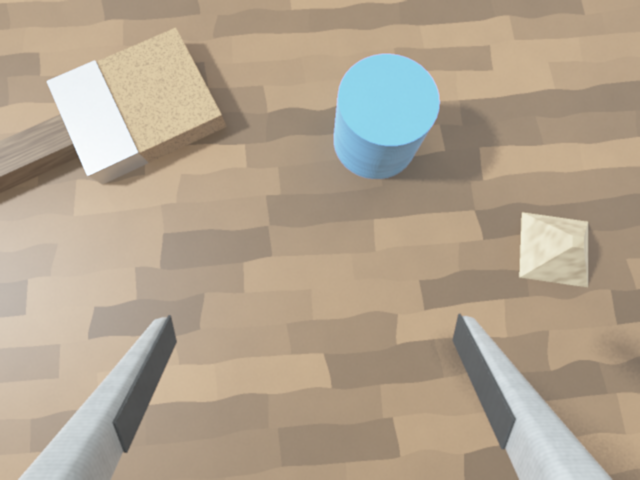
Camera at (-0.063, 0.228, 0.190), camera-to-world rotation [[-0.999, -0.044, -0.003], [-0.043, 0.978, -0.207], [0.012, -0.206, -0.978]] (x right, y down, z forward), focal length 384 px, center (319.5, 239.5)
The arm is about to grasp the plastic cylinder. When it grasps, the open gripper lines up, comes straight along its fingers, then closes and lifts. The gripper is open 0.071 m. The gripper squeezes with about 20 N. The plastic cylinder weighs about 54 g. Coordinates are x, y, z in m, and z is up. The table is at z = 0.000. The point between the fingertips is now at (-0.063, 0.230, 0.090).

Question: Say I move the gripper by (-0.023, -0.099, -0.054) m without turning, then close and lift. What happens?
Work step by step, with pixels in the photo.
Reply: Open fingertips: (297, 98) and (457, 98)
Their height above the table: 0.036 m
Way in: clear.
The fingers overlap it by 0.007 m from their tips.
Width at the pads: 0.043 m
Once gripped, the pads press on it head-on.
Weight: about 54 g
Center of mass: (381, 121)
The pads can hold that.
Answer: It's held firmly, and lifts cleanly.

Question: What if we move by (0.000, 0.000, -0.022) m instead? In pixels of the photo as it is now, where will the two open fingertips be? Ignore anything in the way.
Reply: (199, 327) and (429, 325)

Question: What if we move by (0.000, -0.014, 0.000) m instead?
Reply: (181, 272) and (453, 271)

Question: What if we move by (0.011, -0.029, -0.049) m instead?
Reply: (200, 249) and (380, 249)

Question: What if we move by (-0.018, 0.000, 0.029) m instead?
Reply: (215, 335) and (608, 333)
